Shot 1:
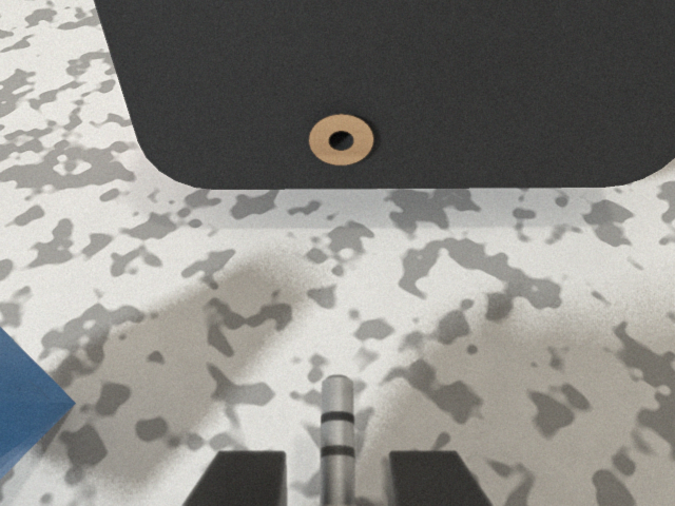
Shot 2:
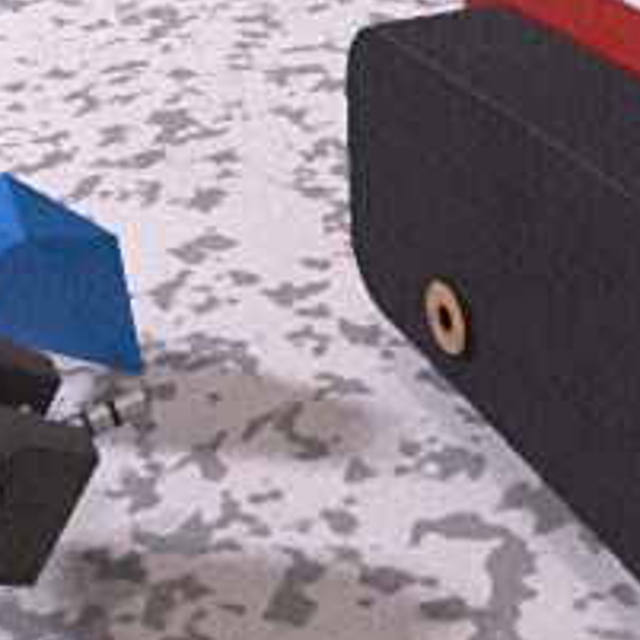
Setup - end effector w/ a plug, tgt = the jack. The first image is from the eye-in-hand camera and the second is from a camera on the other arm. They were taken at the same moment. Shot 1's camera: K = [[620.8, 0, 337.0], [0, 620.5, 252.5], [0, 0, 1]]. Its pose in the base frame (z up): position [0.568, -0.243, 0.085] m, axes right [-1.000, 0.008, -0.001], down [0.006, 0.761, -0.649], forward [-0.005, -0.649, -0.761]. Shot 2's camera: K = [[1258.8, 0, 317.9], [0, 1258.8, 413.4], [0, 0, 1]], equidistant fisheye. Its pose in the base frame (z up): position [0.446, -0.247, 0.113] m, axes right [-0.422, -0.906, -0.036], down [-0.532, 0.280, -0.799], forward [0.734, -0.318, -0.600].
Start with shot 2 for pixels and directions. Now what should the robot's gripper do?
Swing the plug's rear end 6° toward the top of the picture and 5° toward the viewer, pivoting on its tip. Move the plug 0.7 mm toward the bottom of the picture and 0.6 mm toward the viewer. Then guide it straight in.
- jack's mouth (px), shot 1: (341, 140)
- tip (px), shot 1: (337, 378)
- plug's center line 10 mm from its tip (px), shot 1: (337, 472)
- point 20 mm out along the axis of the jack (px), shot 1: (343, 238)
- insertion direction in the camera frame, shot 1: [-0.01, -0.76, 0.65]
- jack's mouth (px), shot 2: (445, 318)
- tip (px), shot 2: (148, 399)
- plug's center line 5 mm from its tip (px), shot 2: (111, 414)
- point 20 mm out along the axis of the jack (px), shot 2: (307, 358)
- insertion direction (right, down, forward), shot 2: [0.91, -0.28, 0.32]
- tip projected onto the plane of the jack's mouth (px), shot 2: (442, 313)
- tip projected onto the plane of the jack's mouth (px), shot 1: (335, 139)
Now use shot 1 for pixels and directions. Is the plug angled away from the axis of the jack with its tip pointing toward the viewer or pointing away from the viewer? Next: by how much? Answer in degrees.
toward, 8°
